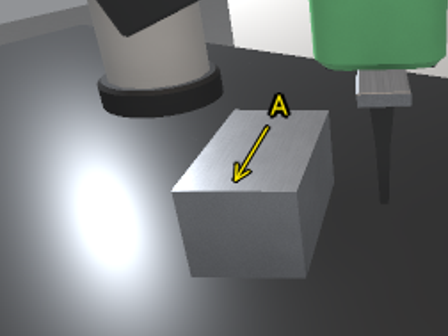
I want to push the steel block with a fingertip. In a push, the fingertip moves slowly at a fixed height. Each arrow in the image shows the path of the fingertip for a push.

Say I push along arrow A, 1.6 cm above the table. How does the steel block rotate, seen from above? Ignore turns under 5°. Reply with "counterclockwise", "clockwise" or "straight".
counterclockwise
